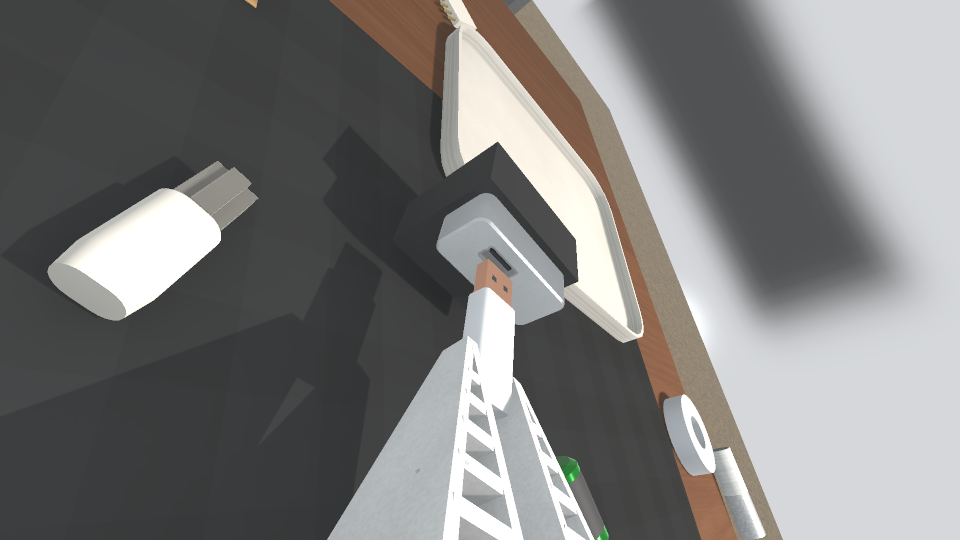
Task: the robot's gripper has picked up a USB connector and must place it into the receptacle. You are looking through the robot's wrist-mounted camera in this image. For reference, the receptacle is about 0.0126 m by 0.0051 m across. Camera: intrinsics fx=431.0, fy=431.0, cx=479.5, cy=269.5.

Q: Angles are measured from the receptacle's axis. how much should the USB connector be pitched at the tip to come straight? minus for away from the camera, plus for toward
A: -2°

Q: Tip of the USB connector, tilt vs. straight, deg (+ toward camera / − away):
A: 2°

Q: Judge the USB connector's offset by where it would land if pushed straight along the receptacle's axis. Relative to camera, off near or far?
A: Near

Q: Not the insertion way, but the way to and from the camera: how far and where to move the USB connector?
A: 1 mm farther from the camera

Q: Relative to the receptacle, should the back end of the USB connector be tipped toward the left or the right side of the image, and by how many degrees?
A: Toward the left side, 2 degrees

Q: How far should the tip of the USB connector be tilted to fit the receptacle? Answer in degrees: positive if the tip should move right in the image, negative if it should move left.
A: +2°

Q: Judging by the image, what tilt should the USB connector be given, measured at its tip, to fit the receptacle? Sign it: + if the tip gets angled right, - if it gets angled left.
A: 2°
